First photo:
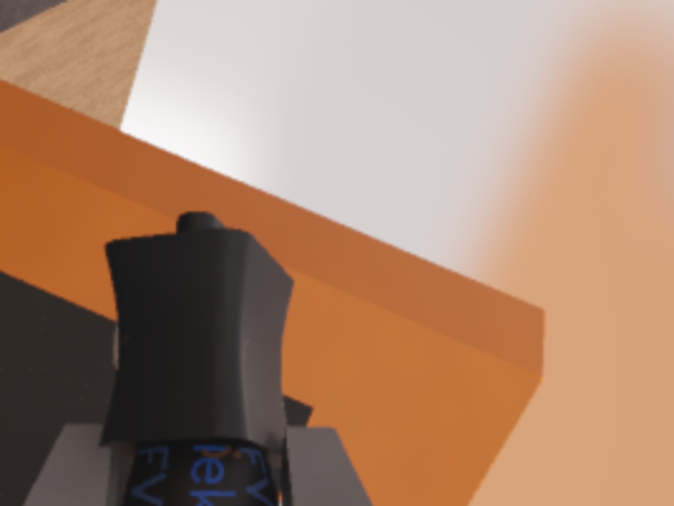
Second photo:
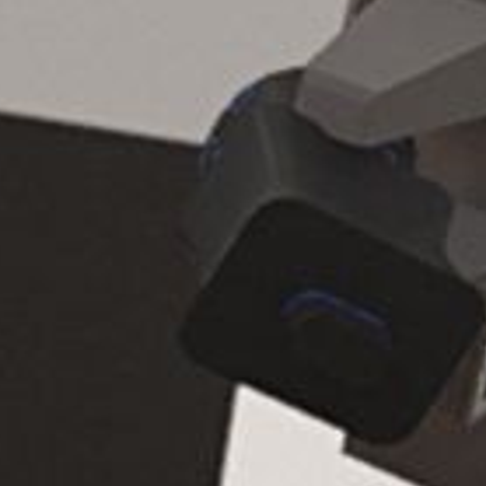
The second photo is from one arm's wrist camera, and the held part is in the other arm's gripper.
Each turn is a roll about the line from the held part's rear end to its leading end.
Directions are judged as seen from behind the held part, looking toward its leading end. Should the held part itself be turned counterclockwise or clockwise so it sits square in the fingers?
Clockwise
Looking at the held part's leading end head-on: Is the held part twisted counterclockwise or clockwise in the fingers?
Clockwise
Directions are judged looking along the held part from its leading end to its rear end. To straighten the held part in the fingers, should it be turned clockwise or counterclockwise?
Counterclockwise
